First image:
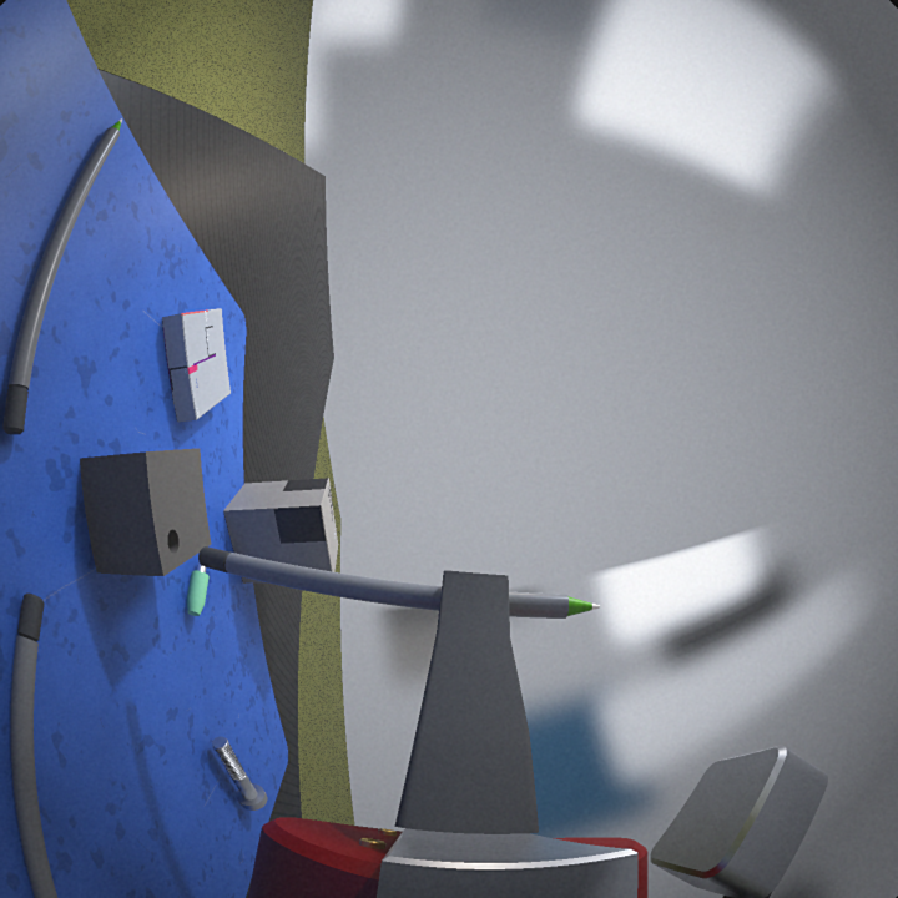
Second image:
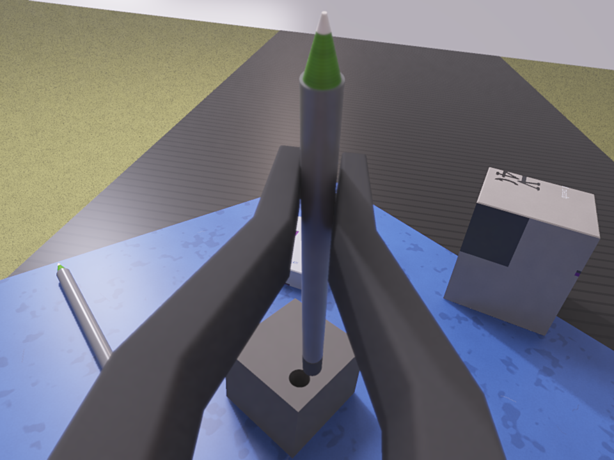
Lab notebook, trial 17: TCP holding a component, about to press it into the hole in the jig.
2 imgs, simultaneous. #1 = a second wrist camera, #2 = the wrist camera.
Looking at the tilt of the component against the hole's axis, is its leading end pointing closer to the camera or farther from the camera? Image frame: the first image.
farther
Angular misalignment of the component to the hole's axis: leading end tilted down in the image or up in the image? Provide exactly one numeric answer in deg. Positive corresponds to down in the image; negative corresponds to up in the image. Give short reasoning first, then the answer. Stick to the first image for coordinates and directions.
Leading end at (202, 556)
50 mm back along its center line: (324, 582)
If it were straight, that would be at (332, 551)
The difference has a component of 28.6 px down in the image
At about 2.99 px/mm, that's 28.6 / 2.99 = 9.6 mm
Its rear end leans asin(9.6 / 50) = 11° that way, so its leading end points up in the image
=> -11
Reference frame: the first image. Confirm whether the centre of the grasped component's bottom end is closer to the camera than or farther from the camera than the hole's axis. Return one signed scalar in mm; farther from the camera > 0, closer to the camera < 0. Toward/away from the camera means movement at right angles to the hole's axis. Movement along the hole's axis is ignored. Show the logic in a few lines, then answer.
The first image: leading end at (202, 556), hole at (173, 541)
The second image: leading end at (312, 367), hole at (299, 378)
Let g be the gap along the axis, d the offset away from the first image's camera, and s the offset downward in the first image
s ≈ 5.5 mm
In the first image it looks 11.1 mm out along the axis: 0.86 g + 0.51 d - 0.01 s = 11.1
In the second image it looks 4.4 mm across the axis (right is positive): 0.78 d + 0.63 s = 4.4
Solving: g = 12.3 mm, d = 1.2 mm
=> +1.2
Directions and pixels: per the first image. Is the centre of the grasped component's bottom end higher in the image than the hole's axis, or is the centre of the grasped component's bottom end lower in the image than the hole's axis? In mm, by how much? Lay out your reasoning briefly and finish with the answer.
Leading end at (202, 556), hole at (173, 541)
Gap along the axis ≈ 12.2 mm
Pushed straight in, it lands at (175, 556)
Its miss has a component of 14.8 px down in the image
Scale that way ≈ 2.68 px/mm
Offset = 14.8 / 2.68 = 5.5 mm
=> 5.5 mm lower
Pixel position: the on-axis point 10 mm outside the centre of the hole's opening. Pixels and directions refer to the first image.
(195, 541)
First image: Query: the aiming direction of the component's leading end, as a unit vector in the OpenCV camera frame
[-0.99, -0.07, 0.09]
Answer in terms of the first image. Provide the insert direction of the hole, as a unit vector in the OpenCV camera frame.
[-0.98, 0.07, -0.17]
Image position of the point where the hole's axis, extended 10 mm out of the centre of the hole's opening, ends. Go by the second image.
(301, 362)
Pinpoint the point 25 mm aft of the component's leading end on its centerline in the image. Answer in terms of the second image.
(313, 339)
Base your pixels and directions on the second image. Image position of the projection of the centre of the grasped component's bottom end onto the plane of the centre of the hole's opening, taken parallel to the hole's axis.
(309, 386)
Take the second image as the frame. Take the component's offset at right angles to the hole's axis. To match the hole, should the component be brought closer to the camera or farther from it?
Farther
